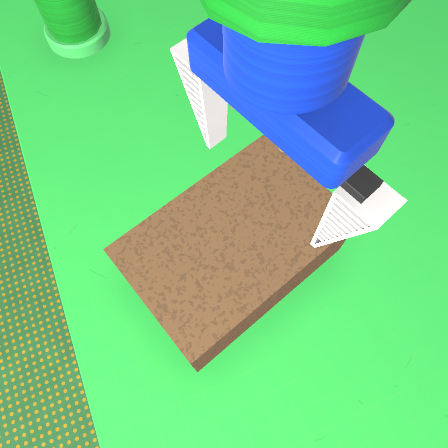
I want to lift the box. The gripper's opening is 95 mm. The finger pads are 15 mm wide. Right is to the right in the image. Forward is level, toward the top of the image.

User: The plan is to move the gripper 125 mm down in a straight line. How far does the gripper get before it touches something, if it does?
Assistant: About 113 mm
